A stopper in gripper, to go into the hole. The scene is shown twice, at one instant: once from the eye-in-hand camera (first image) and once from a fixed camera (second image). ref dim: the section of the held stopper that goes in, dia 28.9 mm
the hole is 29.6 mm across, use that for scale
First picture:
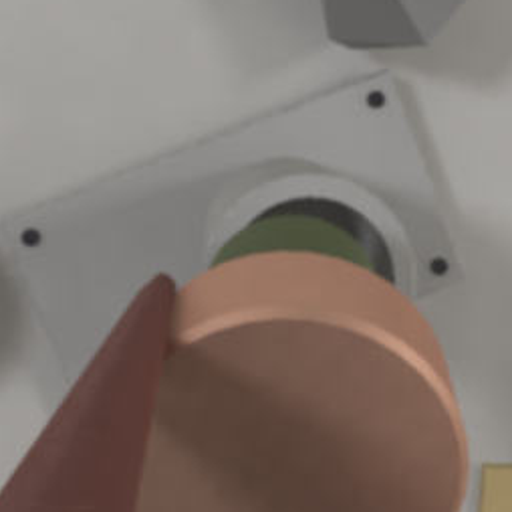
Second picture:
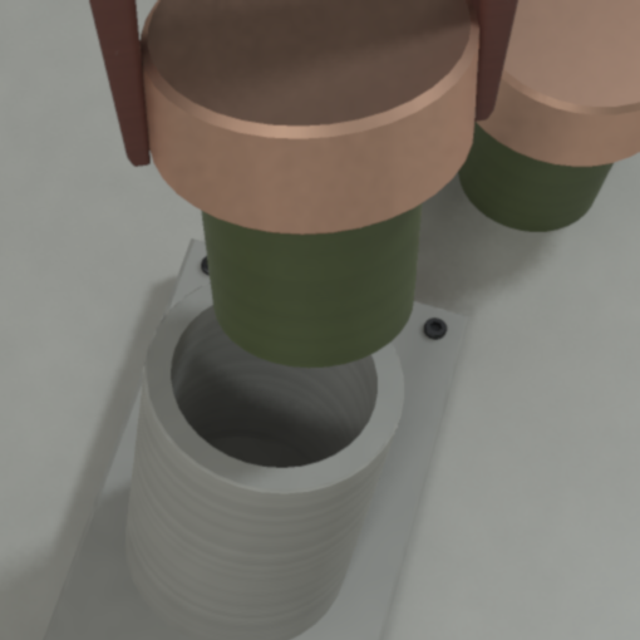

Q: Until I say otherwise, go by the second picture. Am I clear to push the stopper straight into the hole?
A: Not yet. Tilt the stopper's tail end 10 degrees right and 11 degrees toward the camera, pivoting on its tip. Move the stopper 2.7 mm left and 3.7 mm toward the camera. Then slide it straight in.
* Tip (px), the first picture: [291, 297]
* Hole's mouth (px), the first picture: [310, 282]
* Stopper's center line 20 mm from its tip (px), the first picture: [289, 362]
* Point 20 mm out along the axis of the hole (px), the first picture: [323, 306]
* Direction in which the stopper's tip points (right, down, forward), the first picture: [0.02, -0.32, 0.95]
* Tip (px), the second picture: [312, 297]
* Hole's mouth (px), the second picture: [274, 377]
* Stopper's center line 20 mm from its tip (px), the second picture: [310, 185]
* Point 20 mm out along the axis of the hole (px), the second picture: [291, 300]
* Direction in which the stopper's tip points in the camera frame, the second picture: [0.13, 0.70, 0.70]
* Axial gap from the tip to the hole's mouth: 16.4 mm
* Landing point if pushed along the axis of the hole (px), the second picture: [297, 359]
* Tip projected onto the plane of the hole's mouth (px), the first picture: [283, 277]

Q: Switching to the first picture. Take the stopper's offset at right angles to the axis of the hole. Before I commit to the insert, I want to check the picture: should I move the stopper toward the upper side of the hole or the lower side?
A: Move it toward the lower side in the picture.

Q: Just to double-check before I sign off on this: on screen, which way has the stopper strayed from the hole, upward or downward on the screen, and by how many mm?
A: Upward, 0.8 mm
